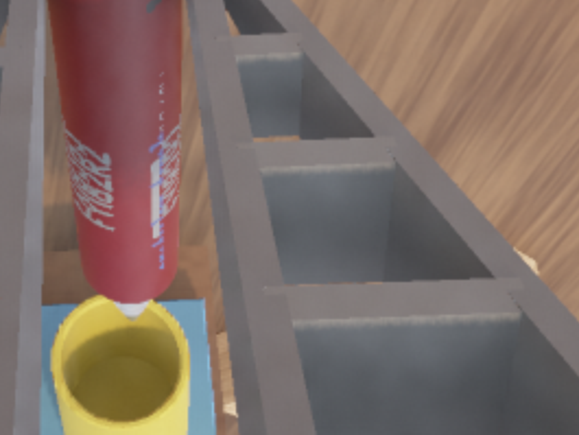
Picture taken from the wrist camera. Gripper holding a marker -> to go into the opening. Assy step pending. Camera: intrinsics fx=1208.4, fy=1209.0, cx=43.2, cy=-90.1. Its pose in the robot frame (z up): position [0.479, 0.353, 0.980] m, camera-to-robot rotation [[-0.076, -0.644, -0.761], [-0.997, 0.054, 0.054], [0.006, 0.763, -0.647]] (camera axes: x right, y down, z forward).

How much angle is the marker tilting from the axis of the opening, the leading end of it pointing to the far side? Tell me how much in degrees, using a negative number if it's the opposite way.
0.0
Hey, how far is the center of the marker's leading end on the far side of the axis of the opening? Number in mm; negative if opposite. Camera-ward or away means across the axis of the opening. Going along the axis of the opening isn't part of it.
-0.4
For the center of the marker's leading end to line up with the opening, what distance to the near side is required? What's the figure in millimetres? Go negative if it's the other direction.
-0.4
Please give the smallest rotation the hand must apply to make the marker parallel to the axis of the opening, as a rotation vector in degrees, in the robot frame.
[0, 0, 0]
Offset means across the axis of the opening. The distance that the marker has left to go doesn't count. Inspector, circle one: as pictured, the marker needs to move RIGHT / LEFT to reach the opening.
Left
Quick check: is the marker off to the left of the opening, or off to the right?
It's off to the right.
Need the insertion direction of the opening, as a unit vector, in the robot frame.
[-1.00, 0.00, 0.00]
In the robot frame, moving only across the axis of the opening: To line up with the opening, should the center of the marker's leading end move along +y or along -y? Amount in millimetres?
+y, 2.7 mm
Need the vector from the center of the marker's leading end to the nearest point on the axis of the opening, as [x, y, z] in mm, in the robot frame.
[0.0, 2.7, -0.3]
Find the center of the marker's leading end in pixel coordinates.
(132, 316)
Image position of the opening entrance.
(120, 357)
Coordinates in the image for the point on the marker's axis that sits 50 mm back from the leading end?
(125, 180)
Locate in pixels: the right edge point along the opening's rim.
(179, 354)
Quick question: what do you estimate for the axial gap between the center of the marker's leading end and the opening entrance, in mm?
20.3 mm
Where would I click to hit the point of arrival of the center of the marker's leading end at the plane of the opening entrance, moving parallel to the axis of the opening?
(134, 359)
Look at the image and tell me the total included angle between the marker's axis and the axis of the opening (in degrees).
0.0°
